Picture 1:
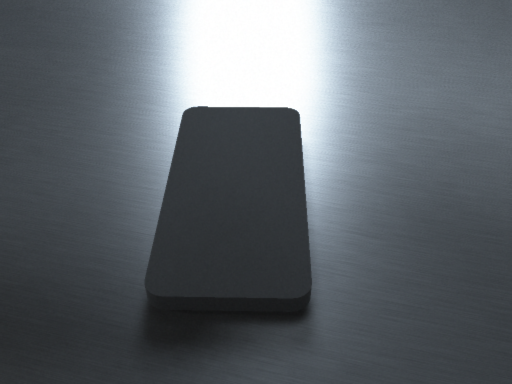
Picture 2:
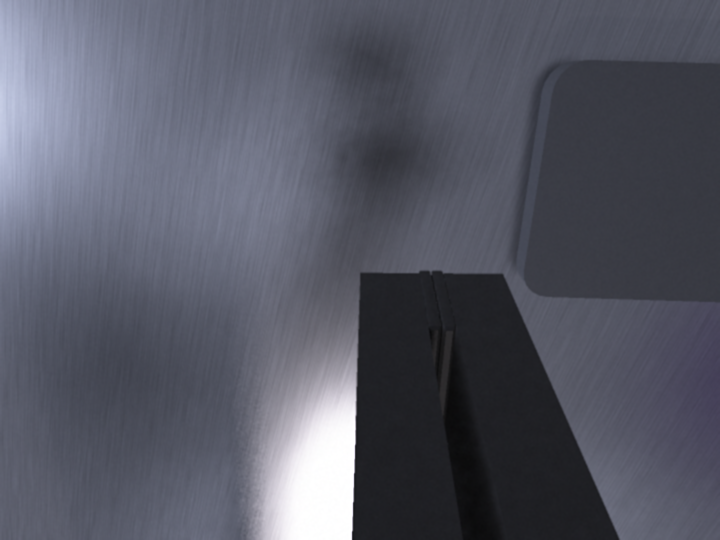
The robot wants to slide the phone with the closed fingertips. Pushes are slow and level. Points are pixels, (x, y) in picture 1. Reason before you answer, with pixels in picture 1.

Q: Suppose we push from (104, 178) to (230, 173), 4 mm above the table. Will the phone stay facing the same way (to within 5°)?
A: Center of mass: (236, 189)
Looking along the push, its line passes 16 mm left of the center of mass.
Pushing on the left turns it clockwise.
Answer: No.
